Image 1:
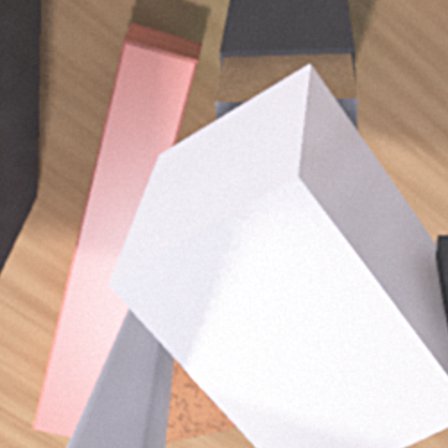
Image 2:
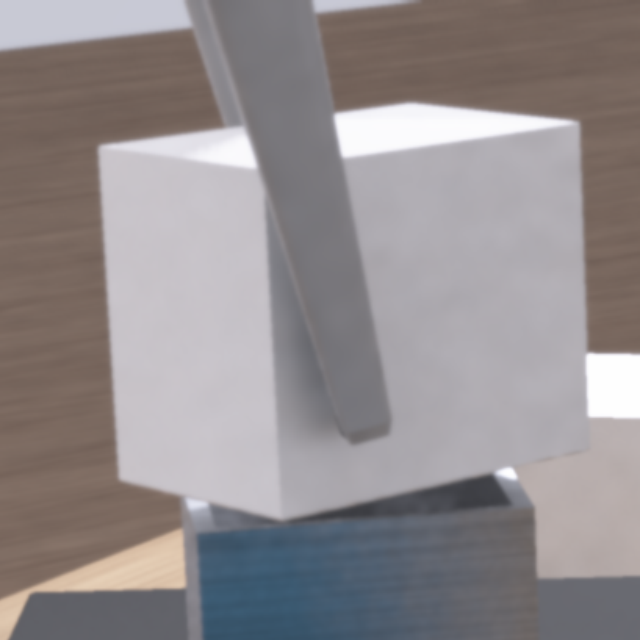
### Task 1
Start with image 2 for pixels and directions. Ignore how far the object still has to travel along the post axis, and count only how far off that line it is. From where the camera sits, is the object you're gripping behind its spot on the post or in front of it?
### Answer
In front
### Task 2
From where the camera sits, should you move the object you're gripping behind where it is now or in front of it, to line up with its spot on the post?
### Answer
Behind
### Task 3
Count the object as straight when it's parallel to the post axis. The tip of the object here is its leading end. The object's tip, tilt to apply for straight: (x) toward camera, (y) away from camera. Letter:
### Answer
y
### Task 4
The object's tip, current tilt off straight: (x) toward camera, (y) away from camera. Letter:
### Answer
x
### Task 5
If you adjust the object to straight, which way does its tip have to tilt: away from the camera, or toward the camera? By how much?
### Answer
Away from the camera, 3 degrees
